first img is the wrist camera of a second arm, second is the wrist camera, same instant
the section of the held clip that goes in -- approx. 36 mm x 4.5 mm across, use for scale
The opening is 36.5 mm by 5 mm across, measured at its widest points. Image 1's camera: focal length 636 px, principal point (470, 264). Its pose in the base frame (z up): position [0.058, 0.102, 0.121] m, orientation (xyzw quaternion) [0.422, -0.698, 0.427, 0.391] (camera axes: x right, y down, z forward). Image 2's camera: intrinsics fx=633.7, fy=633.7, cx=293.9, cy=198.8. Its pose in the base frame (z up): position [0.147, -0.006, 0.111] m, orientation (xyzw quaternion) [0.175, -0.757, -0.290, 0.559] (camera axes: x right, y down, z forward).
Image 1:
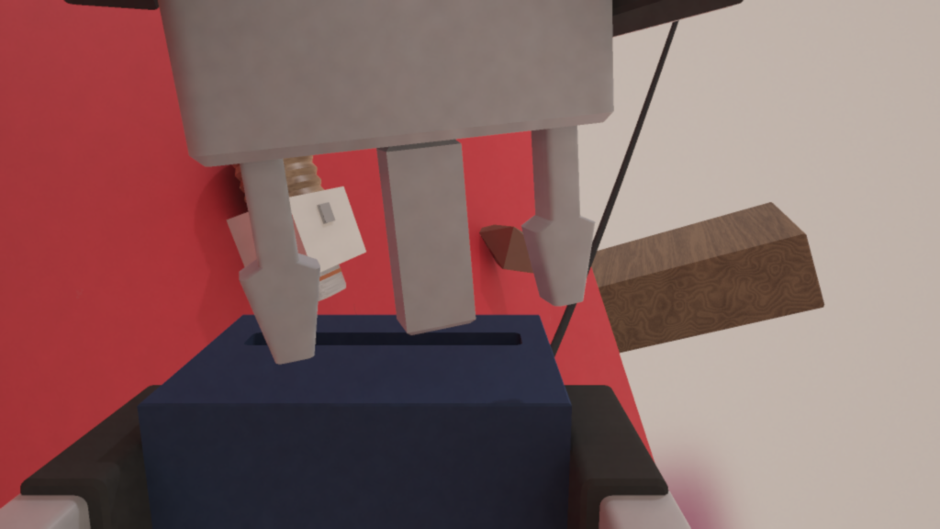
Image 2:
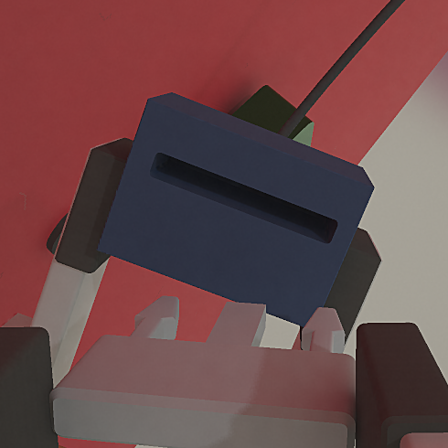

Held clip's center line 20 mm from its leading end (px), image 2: (223, 367)
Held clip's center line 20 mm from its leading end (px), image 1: (416, 126)
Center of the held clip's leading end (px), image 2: (246, 313)
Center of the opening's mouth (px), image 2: (244, 198)
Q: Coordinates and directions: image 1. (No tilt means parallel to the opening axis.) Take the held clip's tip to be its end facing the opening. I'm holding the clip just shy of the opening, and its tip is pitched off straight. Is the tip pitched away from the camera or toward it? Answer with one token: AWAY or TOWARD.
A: AWAY
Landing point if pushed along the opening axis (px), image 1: (437, 395)
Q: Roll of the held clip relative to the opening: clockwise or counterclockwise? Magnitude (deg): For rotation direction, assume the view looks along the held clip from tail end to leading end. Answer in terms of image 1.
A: 19° counterclockwise
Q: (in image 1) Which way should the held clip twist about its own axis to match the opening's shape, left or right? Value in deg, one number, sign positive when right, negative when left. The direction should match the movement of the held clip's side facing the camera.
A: -19
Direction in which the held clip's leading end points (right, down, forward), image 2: [0.10, -0.24, 0.97]
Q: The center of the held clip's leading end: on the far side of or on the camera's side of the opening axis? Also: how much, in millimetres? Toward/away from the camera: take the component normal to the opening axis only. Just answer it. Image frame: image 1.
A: 18.6 mm to the camera's side
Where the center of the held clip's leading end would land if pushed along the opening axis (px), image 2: (250, 297)
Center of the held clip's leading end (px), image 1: (436, 323)
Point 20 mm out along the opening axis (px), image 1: (380, 188)
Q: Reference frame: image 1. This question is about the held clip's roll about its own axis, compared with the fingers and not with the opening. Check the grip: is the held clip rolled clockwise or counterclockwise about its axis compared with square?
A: Clockwise
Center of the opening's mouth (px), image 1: (384, 338)
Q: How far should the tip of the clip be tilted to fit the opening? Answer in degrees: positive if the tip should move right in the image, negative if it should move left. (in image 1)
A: -5°
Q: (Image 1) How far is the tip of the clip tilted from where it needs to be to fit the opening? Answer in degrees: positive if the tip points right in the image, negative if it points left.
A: +5°
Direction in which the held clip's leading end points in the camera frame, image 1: [0.08, 0.96, 0.28]
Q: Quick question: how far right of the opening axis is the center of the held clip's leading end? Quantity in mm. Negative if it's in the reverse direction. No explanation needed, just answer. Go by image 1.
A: 6.0
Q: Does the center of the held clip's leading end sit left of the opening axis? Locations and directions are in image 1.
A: No
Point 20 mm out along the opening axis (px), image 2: (233, 226)
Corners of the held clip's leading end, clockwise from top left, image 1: (273, 347), (565, 289), (585, 301), (275, 365)
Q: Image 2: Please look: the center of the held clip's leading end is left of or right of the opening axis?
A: Right
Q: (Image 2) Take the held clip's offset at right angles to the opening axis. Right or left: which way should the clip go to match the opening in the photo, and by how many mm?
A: Left, 6.0 mm
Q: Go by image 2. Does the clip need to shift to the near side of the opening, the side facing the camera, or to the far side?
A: near
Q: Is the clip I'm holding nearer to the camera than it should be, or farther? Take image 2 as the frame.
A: It's farther than it should be.
